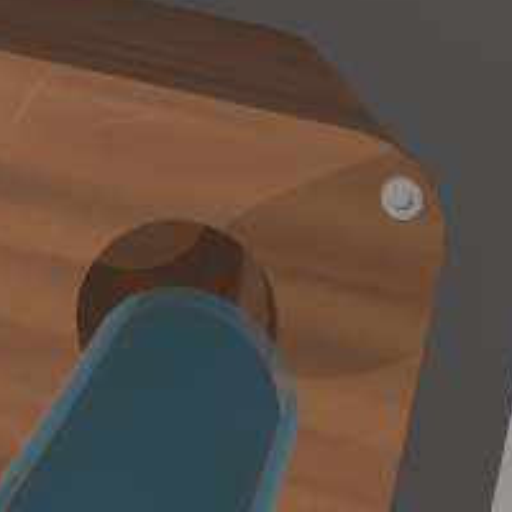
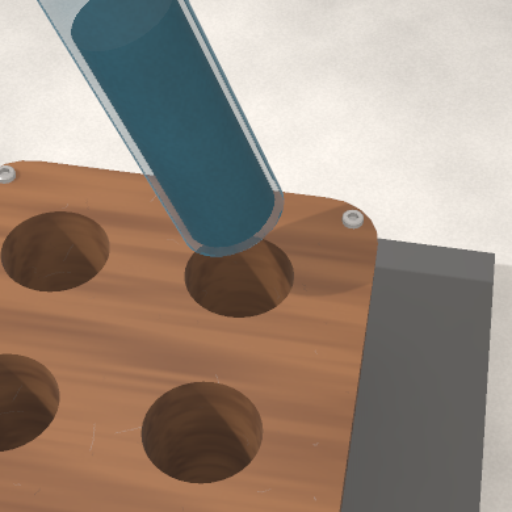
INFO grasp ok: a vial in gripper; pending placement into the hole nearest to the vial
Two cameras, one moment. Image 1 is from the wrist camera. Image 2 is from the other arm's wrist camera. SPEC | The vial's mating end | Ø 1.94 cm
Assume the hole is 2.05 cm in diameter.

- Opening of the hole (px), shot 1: (176, 320)
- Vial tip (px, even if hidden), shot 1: (192, 388)
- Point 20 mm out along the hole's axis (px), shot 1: (210, 420)
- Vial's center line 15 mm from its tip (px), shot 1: (156, 465)
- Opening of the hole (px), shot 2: (239, 275)
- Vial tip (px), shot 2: (234, 217)
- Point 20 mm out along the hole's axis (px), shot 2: (238, 198)
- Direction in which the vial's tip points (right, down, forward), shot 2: [0.34, 0.57, 0.75]
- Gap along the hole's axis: 15.0 mm
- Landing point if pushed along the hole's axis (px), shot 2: (235, 273)
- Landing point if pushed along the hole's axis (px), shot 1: (169, 316)
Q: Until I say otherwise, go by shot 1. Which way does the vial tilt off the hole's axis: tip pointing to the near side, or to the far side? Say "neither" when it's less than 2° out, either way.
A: Far side
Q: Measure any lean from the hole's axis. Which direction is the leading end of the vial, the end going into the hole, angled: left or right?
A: right
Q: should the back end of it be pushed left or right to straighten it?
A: right
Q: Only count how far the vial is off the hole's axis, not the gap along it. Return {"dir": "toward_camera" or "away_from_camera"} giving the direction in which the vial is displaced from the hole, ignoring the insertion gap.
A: {"dir": "toward_camera"}
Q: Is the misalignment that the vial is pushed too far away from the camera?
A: No
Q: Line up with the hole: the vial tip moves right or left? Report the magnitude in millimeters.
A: 0.6 mm right
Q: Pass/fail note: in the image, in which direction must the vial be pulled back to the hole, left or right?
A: Right
